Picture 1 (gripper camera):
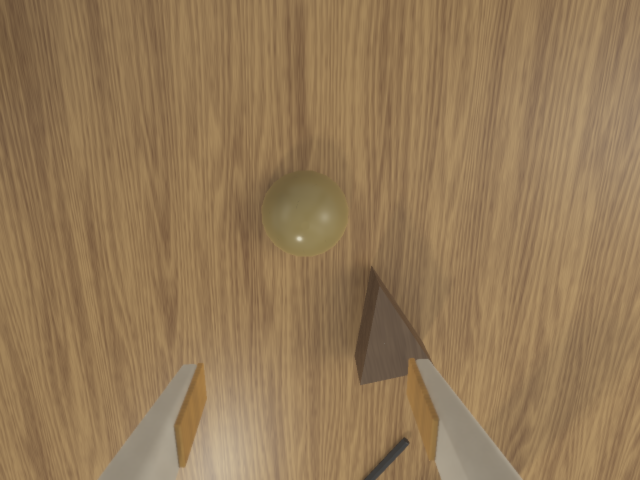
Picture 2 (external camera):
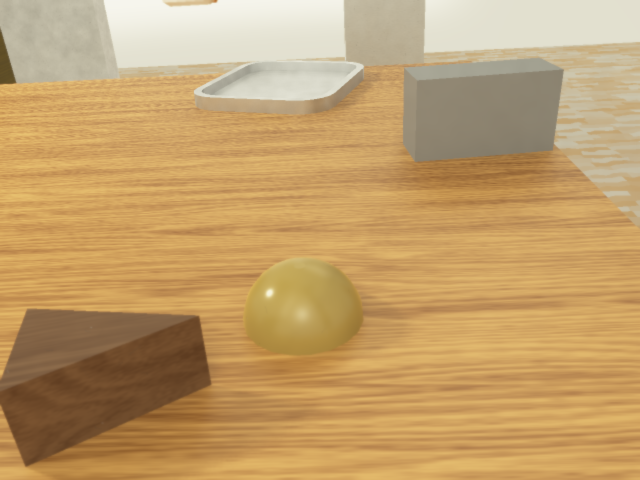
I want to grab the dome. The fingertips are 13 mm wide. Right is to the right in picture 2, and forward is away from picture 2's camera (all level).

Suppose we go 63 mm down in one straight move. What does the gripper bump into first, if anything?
Nothing
